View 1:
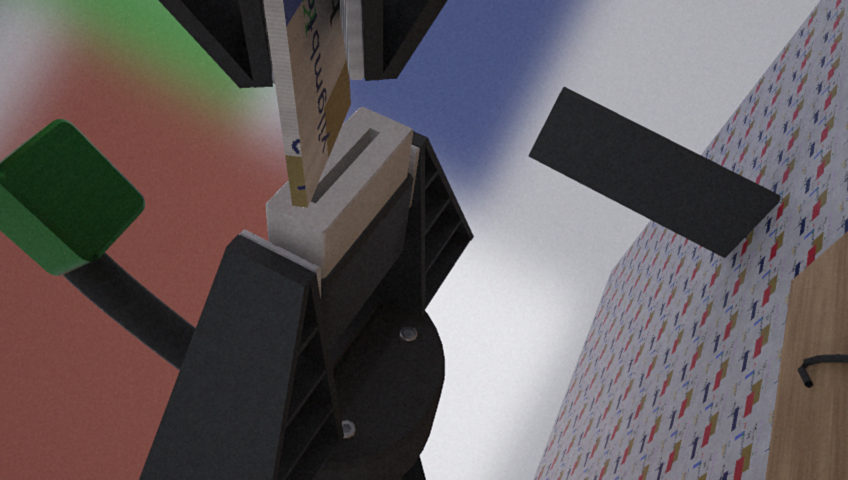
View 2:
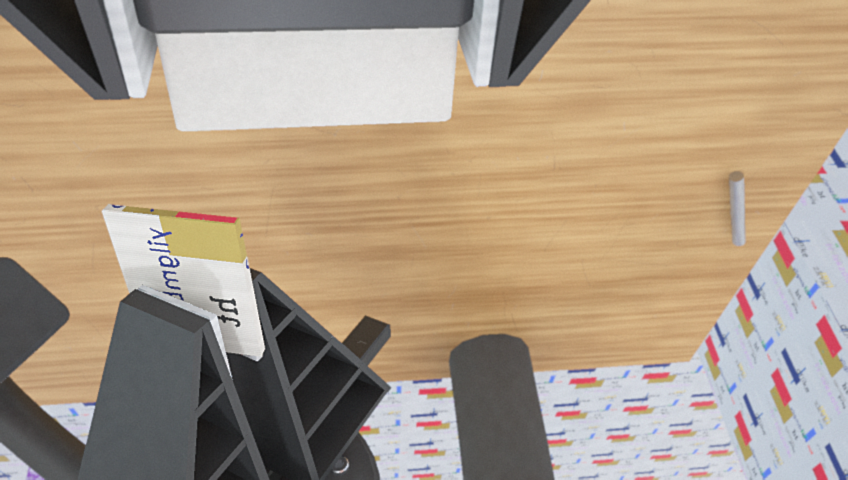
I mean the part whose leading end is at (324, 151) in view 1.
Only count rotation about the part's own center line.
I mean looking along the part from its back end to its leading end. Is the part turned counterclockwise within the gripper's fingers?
No
